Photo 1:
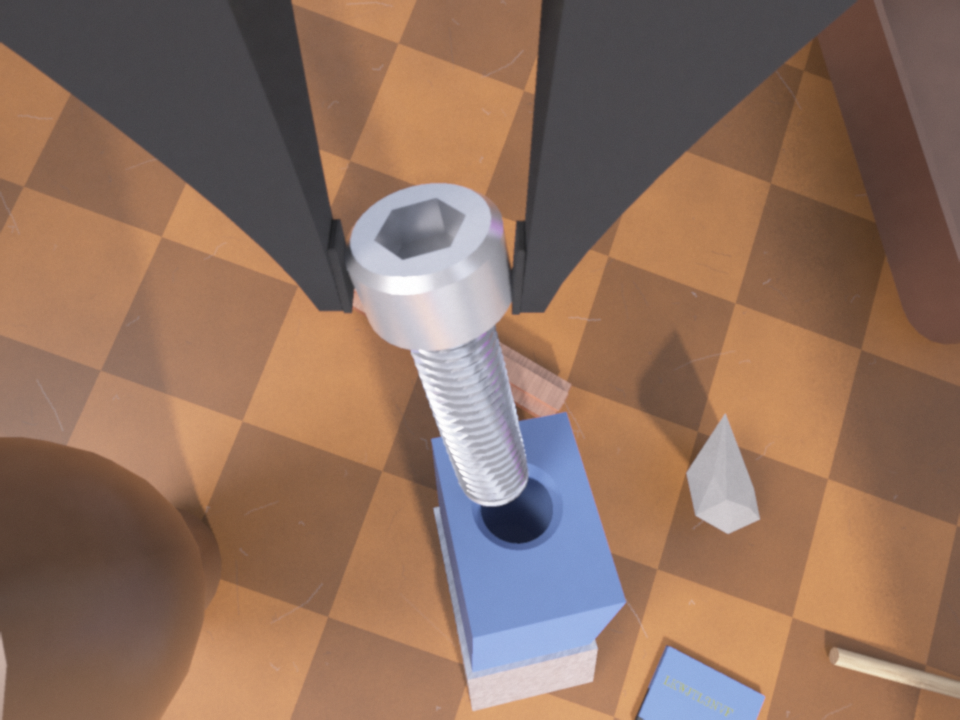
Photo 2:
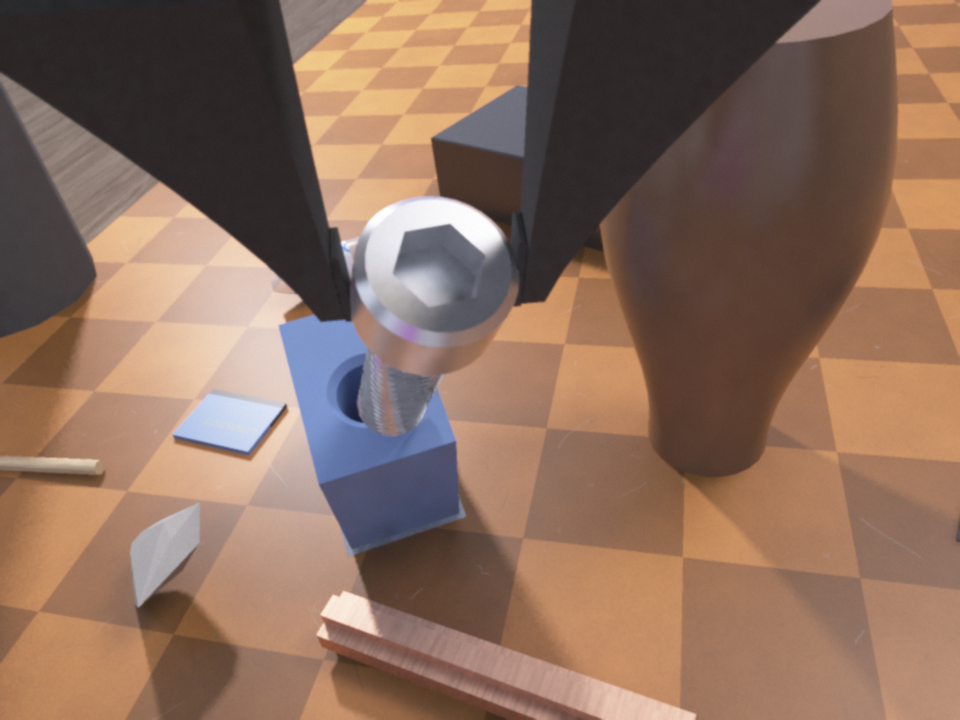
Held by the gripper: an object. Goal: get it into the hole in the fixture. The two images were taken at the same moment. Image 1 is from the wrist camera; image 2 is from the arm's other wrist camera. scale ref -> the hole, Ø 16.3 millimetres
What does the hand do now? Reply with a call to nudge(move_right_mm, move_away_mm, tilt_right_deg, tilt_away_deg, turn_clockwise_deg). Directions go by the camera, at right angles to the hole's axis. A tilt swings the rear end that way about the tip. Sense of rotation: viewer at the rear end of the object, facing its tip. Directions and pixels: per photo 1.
nudge(5.8, -5.1, 12, -9, 0)
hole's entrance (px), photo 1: (517, 504)
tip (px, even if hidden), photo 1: (494, 476)
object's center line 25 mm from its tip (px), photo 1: (474, 410)
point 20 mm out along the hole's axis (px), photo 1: (522, 471)
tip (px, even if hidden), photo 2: (390, 404)
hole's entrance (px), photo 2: (369, 389)
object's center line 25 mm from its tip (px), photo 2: (403, 369)
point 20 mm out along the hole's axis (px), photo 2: (357, 346)
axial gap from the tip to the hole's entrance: 2.0 mm
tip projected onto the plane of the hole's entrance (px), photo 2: (391, 408)
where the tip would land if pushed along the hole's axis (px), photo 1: (494, 479)
